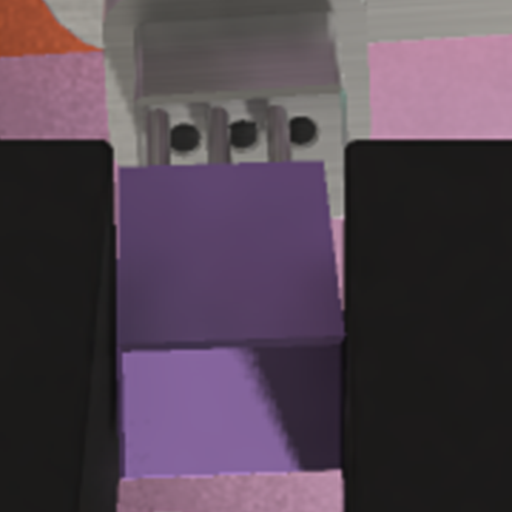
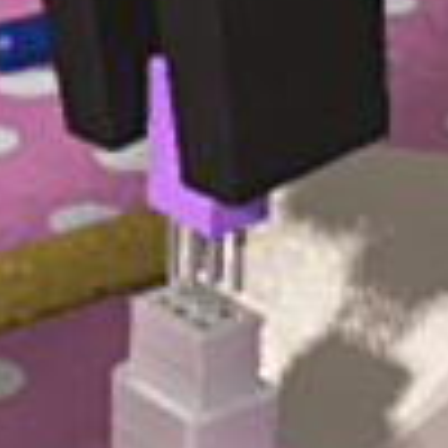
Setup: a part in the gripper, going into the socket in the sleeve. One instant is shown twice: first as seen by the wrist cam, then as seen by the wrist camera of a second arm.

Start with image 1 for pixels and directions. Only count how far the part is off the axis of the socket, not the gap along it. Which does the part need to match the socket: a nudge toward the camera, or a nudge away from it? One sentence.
It needs a nudge away from the camera.

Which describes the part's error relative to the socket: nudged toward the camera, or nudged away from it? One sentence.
It's nudged toward the camera.

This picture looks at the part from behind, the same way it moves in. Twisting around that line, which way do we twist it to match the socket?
Counterclockwise.

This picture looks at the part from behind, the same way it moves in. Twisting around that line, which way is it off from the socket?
Clockwise.

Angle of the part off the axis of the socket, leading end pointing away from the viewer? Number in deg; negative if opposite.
0

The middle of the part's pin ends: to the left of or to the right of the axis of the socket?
left

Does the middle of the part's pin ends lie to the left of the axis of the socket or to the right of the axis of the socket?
left
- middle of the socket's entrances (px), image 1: (243, 161)
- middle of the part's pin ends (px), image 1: (217, 142)
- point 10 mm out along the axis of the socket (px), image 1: (250, 256)
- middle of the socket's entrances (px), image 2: (197, 305)
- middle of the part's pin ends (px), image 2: (204, 283)
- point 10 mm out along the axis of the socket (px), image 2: (200, 223)
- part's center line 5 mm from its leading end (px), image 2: (206, 242)
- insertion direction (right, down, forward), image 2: [0.06, 0.82, 0.57]
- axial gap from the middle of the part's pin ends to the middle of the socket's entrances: 0.15 cm
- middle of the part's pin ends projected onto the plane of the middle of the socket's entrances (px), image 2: (204, 295)
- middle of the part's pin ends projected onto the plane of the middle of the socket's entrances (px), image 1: (216, 130)

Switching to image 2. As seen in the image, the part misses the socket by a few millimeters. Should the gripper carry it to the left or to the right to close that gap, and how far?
To the left, 0.8 mm

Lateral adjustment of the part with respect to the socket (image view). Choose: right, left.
Left

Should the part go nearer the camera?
Yes

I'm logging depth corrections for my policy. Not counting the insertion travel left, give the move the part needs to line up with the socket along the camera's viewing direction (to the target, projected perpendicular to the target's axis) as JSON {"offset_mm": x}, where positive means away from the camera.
{"offset_mm": -2.6}
